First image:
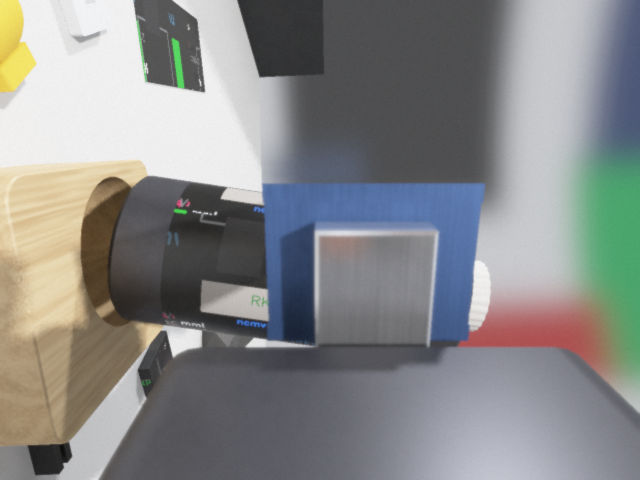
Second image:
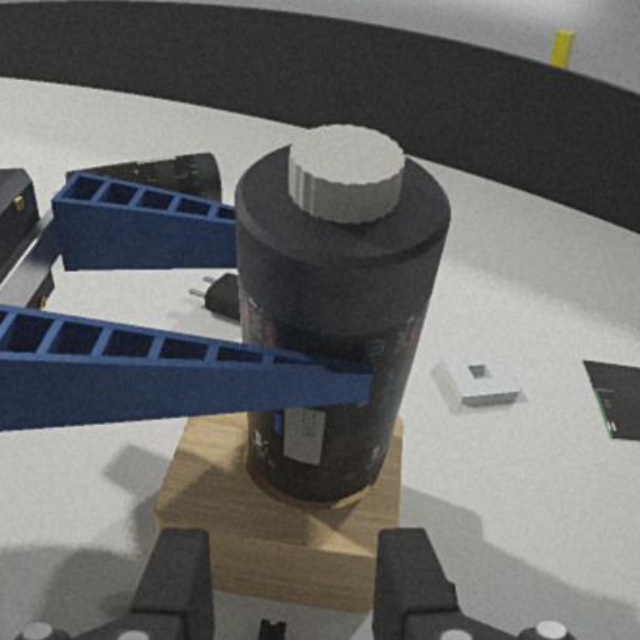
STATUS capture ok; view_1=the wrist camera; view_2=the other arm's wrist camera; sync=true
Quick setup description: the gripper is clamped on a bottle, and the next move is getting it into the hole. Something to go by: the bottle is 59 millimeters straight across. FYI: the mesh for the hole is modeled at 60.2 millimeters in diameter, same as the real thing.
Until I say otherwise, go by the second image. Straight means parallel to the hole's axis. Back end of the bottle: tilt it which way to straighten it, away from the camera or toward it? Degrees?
Away from the camera, 11.4°

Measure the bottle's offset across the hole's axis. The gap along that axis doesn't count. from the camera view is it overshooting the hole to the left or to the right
to the right

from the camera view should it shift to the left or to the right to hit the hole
to the left

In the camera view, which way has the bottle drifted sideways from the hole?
To the right

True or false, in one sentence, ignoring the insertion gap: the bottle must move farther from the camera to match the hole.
False, it must not move farther from the camera.

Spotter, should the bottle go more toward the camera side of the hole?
Yes

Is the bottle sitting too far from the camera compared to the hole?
Yes
